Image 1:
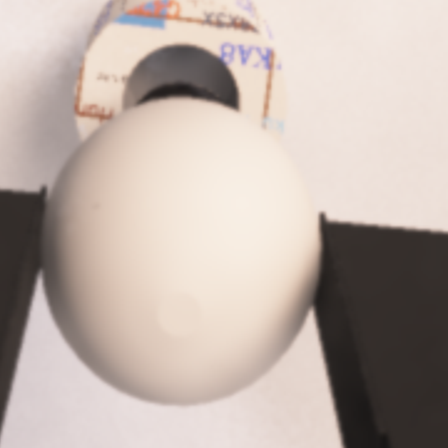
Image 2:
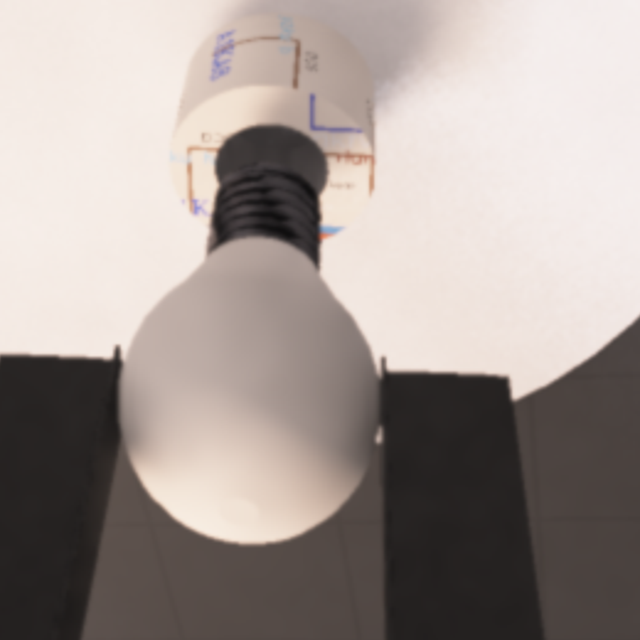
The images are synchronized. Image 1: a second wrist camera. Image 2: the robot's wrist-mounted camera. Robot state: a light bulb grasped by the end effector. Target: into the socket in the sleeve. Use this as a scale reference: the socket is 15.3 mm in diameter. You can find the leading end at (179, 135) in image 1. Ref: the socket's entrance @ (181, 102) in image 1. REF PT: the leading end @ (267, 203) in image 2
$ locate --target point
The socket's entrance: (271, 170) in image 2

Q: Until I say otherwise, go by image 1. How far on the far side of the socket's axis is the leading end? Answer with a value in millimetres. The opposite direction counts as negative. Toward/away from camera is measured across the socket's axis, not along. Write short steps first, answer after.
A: Image 1: leading end at (179, 135), socket at (181, 102)
Image 2: leading end at (267, 203), socket at (271, 170)
Let g be the gap along the axis, d the offset away from image 1's camera, and s the offset to the right in image 1
s ≈ -0.2 mm
In image 1 it looks 3.8 mm out along the axis: 0.31 g + 0.95 d = 3.8
In image 2 it looks 4.1 mm out along the axis: 0.64 g - 0.76 d + 0.16 s = 4.1
Solving: g = 8.1 mm, d = 1.4 mm
=> +1.4
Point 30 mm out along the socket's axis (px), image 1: (181, 196)
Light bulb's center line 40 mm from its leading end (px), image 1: (179, 291)
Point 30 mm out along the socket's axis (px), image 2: (255, 343)
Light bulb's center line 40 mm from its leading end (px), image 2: (242, 474)
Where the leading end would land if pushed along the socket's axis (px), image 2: (271, 162)
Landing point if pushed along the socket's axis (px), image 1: (179, 113)

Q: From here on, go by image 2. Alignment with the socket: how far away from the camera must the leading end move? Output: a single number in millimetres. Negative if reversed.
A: +1.3

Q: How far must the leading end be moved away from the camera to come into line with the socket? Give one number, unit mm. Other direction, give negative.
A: +1.3
